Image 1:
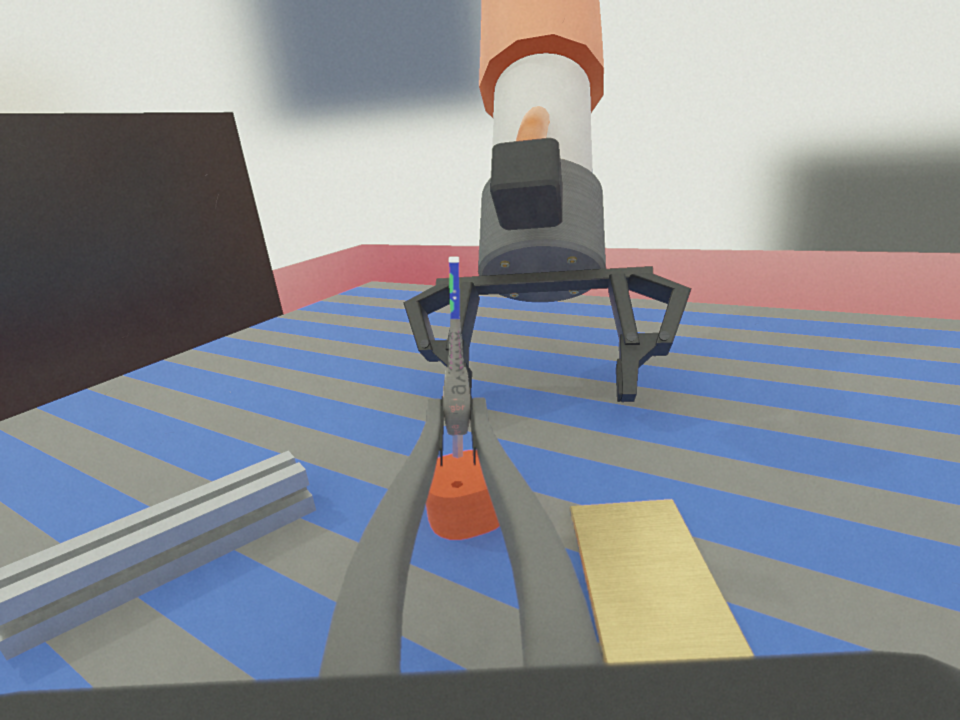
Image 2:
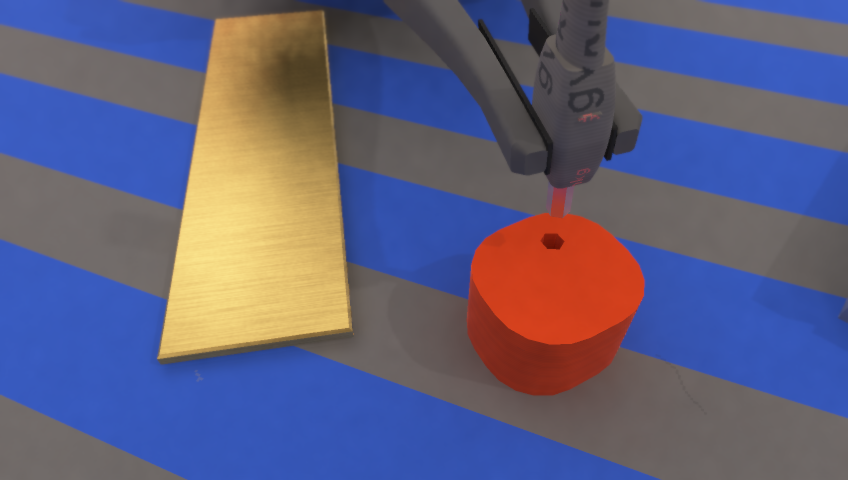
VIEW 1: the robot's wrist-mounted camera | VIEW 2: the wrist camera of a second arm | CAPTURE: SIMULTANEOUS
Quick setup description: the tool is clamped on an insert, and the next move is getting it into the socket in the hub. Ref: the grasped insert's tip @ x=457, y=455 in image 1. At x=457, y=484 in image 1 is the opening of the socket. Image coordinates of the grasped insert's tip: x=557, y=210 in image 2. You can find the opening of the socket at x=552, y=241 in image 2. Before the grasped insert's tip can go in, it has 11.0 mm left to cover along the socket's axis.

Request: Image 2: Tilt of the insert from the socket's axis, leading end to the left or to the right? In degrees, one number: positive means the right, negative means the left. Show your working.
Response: Leading end at x=557, y=210
30 mm back along its center line: x=577, y=65
If it were straight, that would be at x=593, y=59
The difference has a component of 14.9 px to the left
At about 7.4 px/mm, that's 14.9 / 7.4 = 2.0 mm
Its tail end leans asin(2.0 / 30) = 4° that way, so its leading end points to the right
Final answer: 4
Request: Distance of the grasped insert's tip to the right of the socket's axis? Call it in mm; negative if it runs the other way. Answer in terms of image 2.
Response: -0.3
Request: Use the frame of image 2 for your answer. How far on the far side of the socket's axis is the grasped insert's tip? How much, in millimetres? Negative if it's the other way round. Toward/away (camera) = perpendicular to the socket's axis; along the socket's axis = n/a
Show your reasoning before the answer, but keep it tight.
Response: Image 2: leading end at x=557, y=210, socket at x=552, y=241
Image 1: leading end at x=457, y=455, socket at x=457, y=484
Let g be the gap along the axis, d the offset away from image 2's camera, and s the offset to the right in image 2
s ≈ -0.3 mm
In image 2 it looks 5.6 mm out along the axis: 0.67 g + 0.74 d = 5.6
In image 1 it looks 10.0 mm out along the axis: 0.81 g - 0.47 d + 0.33 s = 10.0
Solving: g = 11.1 mm, d = -2.4 mm
Final answer: -2.4
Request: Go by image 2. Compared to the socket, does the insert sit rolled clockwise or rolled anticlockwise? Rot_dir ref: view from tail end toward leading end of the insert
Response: Clockwise
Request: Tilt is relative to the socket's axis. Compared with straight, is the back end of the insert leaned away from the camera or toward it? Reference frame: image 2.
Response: Toward the camera
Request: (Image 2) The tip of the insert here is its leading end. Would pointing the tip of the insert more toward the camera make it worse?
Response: No
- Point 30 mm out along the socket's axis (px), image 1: x=447, y=411
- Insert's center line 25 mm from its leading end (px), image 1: x=456, y=392
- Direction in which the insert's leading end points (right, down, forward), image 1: [0.00, 0.93, 0.36]
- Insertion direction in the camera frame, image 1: [0.09, 0.92, 0.38]
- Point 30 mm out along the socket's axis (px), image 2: x=583, y=115
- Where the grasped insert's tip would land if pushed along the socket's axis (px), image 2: x=548, y=249
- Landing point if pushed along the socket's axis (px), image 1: x=461, y=480
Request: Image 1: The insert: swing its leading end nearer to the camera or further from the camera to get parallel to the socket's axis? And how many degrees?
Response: 1 degree further
